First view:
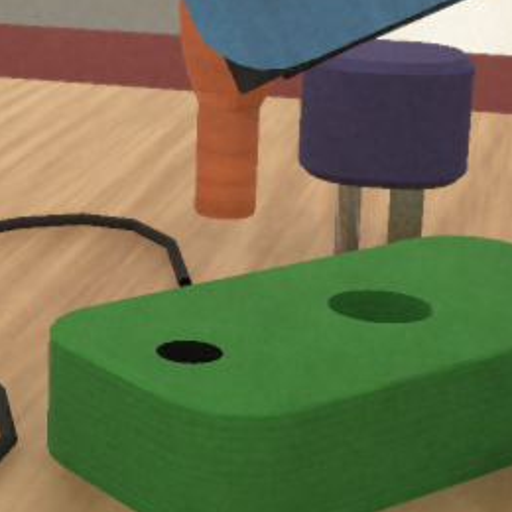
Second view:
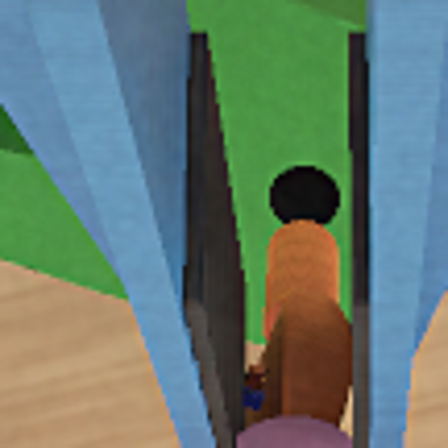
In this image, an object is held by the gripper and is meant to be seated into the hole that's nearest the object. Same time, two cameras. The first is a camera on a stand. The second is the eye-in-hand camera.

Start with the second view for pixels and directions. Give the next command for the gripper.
Shift the object 0.4 cm farther from the camera. Then guide it straight in.
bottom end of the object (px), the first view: [224, 211]
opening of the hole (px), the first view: [189, 351]
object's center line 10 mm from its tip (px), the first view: [227, 134]
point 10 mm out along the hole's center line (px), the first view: [192, 278]
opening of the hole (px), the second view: [304, 198]
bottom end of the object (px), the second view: [302, 250]
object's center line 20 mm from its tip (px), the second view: [299, 352]
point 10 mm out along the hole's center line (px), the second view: [303, 240]
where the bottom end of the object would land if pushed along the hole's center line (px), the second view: [305, 165]
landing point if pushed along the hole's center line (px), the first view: [218, 359]
